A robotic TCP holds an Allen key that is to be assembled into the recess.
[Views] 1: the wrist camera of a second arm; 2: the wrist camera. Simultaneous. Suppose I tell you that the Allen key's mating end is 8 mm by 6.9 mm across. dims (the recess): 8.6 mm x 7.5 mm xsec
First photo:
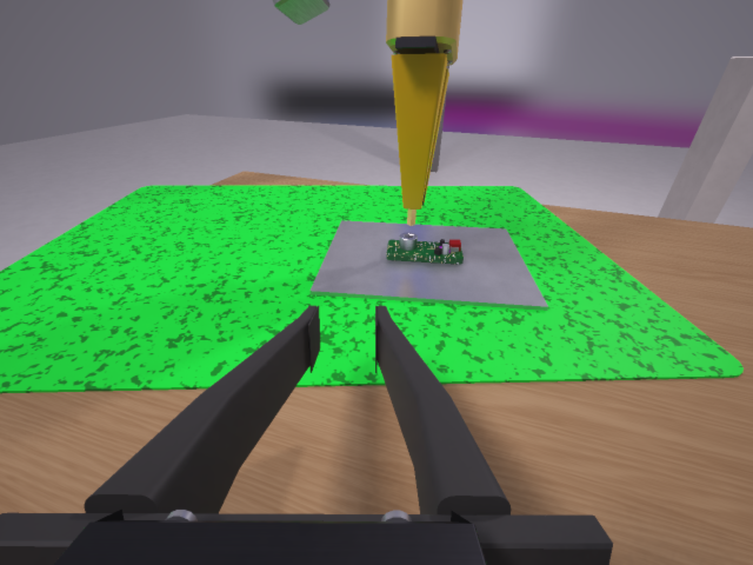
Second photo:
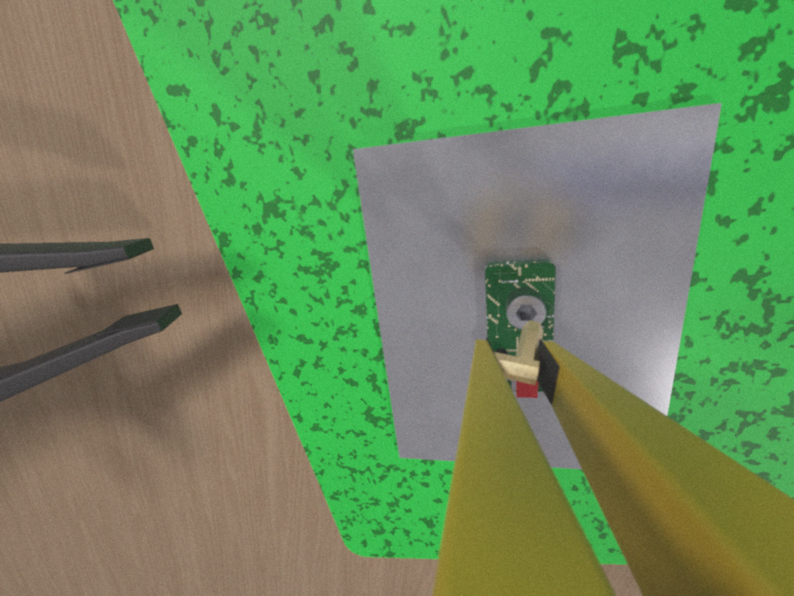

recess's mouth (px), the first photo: [408, 235]
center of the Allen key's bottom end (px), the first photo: [411, 223]
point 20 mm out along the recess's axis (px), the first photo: [410, 214]
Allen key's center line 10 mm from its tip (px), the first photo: [411, 214]
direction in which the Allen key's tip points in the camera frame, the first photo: [0.00, 0.74, 0.67]
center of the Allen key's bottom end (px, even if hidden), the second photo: [533, 328]
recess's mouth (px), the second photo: [526, 313]
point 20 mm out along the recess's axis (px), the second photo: [531, 335]
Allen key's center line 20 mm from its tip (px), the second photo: [528, 353]
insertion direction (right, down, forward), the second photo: [0.20, -0.39, 0.90]
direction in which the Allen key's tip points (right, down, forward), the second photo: [0.38, -0.39, 0.84]
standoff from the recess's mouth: 11.1 mm
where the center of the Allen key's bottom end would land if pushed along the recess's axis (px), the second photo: [530, 316]
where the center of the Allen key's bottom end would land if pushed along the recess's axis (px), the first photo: [410, 235]

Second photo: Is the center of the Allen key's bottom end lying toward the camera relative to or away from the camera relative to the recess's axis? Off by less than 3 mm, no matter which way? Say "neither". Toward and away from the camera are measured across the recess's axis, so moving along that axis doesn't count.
neither

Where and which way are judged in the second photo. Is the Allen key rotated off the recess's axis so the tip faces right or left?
right

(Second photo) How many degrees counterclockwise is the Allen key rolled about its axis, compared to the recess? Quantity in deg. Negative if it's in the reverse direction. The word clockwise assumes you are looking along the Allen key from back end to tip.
-8

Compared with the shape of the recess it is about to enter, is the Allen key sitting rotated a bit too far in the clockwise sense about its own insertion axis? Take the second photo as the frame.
Yes

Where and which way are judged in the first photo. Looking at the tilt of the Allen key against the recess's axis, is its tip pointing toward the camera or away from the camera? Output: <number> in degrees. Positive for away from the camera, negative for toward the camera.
11
